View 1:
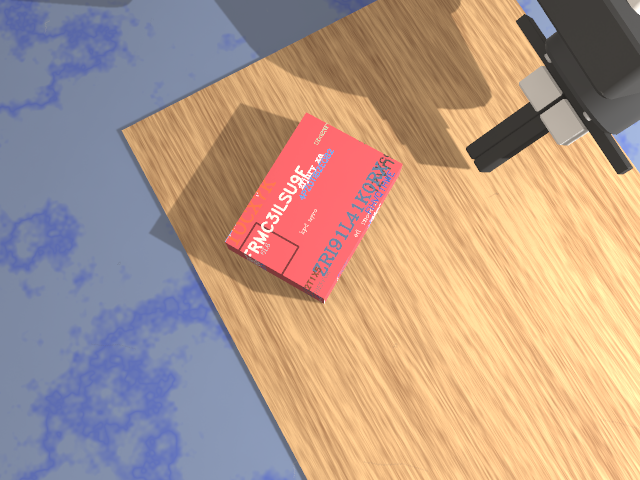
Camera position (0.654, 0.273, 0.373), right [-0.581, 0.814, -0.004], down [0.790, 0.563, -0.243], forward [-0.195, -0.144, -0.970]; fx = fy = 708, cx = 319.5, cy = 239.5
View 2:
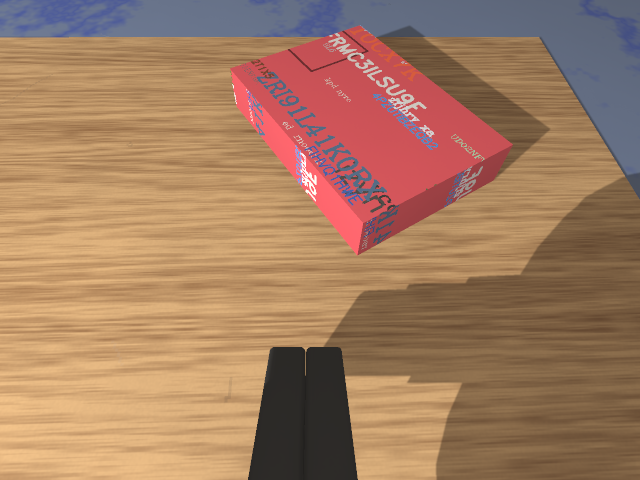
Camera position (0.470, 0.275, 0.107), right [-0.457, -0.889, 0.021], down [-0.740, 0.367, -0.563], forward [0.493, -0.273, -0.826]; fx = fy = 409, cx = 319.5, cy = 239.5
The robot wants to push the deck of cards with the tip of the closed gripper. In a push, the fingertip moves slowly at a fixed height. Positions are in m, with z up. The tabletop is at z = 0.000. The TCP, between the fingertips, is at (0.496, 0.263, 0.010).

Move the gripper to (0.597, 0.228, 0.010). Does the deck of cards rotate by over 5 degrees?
Yes.
